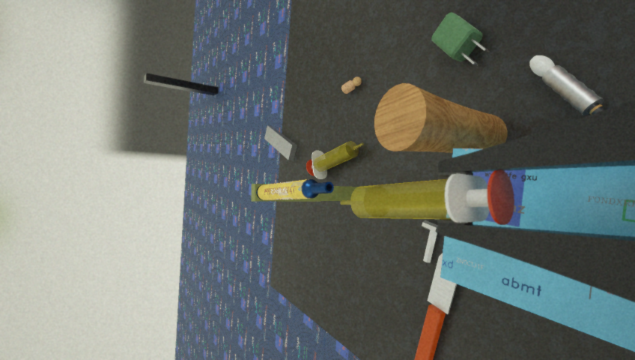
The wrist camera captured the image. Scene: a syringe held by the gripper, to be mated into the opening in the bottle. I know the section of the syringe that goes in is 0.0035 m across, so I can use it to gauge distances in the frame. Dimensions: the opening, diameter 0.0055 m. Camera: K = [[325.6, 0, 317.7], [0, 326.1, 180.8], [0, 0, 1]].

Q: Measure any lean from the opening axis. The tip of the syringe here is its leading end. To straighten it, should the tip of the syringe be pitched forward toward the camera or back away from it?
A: The tip should be pitched back away from the camera.
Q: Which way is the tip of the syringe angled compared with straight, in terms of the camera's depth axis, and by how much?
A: Toward the camera, 4°
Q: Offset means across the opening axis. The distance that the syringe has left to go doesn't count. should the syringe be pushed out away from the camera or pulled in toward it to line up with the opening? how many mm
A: pulled in toward the camera, 7.1 mm
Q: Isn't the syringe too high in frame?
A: No
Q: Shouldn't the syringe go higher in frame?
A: Yes
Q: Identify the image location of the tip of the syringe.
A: [341, 202]
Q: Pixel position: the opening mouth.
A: [329, 187]
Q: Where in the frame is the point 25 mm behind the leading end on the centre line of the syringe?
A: [367, 201]
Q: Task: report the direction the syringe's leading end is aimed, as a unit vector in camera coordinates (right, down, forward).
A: [-0.63, 0.08, 0.78]
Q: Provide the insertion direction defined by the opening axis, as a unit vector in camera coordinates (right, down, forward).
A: [-0.57, 0.06, 0.82]
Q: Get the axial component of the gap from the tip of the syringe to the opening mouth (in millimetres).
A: 4.5
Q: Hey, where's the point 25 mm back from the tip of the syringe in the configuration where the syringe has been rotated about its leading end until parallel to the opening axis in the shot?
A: [365, 202]
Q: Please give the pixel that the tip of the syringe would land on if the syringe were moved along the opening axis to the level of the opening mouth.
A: [337, 202]
